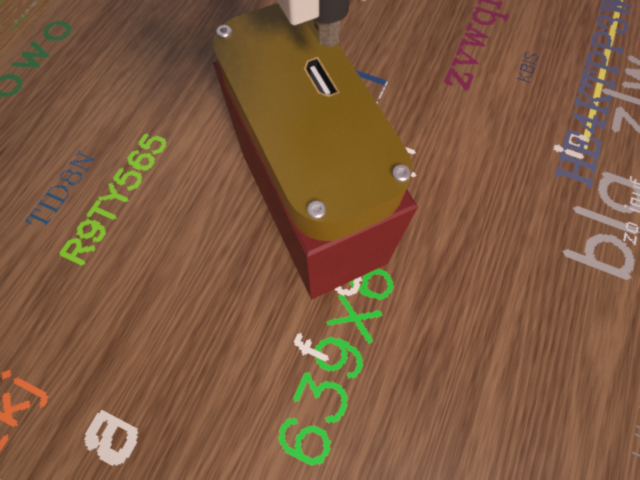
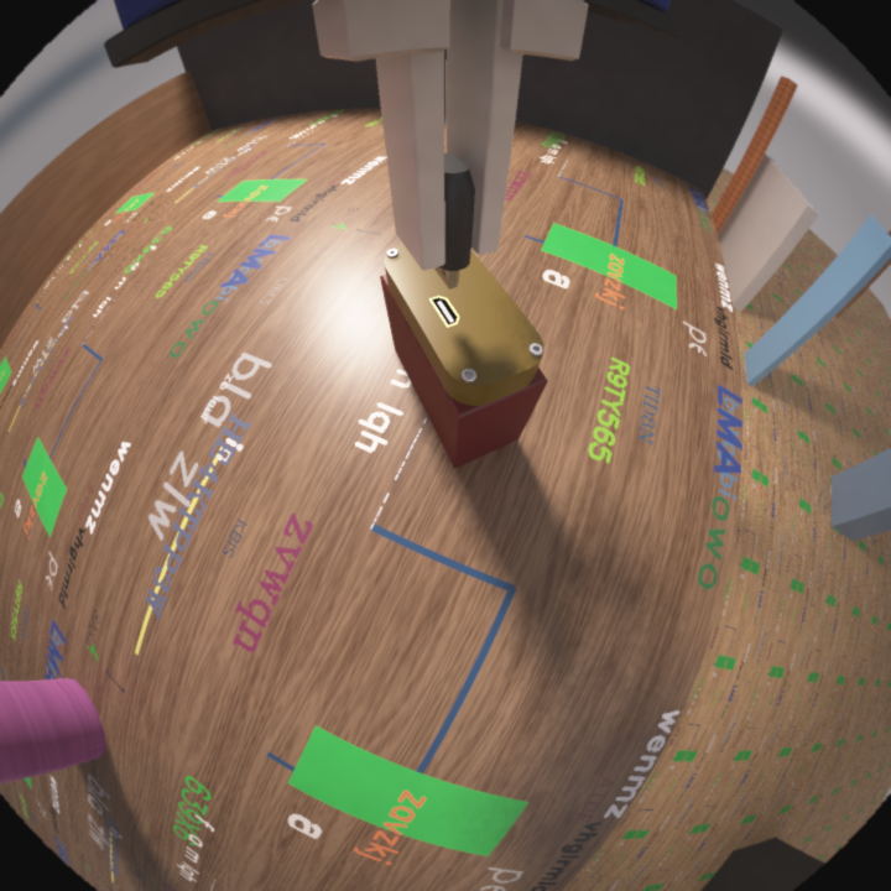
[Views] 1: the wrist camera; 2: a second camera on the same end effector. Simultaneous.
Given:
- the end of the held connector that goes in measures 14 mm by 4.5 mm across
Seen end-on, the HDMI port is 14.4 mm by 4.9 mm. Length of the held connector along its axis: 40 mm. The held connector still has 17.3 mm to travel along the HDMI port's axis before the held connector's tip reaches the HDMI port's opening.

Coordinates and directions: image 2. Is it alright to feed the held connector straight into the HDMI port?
Yes. It's lined up and straight, so guide it straight in.
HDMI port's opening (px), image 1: [319, 77]
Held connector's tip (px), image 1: [319, 29]
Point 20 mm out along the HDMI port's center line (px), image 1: [319, 20]
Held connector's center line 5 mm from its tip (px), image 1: [319, 12]
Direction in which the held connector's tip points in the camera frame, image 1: [0.00, 0.35, 0.94]
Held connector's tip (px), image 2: [446, 274]
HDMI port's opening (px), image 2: [445, 310]
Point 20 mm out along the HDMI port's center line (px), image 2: [445, 268]
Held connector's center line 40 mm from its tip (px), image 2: [446, 163]
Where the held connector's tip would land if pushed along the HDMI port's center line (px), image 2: [446, 310]
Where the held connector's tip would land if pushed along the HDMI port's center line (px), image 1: [319, 77]
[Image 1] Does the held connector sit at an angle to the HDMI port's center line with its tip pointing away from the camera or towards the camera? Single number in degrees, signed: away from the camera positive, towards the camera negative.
0
